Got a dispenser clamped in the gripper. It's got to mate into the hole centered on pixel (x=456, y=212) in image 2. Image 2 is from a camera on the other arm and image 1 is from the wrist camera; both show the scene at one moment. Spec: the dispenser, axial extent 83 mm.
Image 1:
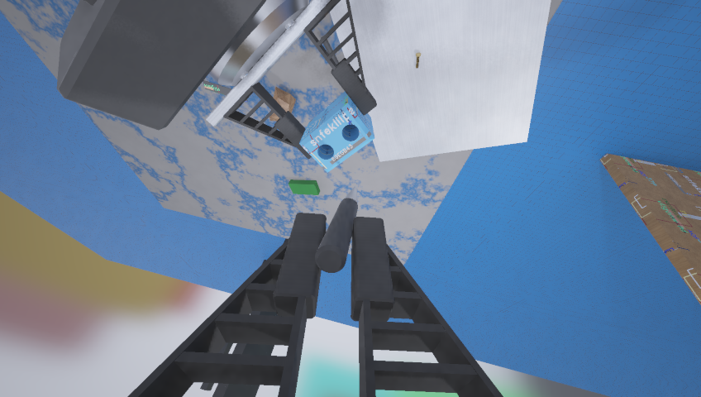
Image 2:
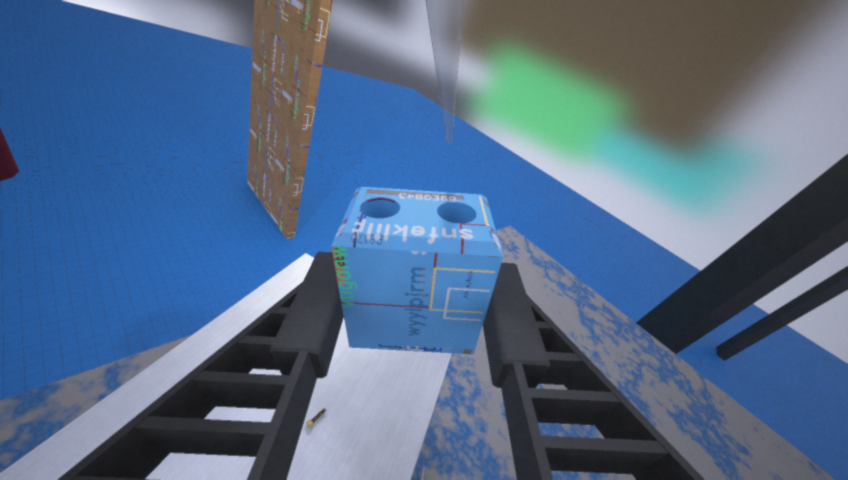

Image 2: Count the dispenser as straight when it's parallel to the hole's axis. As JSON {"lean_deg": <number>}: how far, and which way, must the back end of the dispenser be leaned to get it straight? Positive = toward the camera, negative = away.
{"lean_deg": -19.8}
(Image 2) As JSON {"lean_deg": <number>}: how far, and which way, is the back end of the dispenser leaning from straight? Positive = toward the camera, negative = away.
{"lean_deg": 19.8}
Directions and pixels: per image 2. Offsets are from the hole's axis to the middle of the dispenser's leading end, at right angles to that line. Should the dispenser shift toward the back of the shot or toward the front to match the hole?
Toward the front
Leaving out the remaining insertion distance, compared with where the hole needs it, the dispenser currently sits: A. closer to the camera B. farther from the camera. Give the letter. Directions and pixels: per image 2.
B
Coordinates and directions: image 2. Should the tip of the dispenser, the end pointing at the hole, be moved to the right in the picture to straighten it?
No
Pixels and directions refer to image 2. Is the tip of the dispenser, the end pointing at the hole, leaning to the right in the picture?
Yes
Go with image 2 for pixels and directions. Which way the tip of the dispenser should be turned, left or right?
It should be turned to the left.
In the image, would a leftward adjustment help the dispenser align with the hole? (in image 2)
No
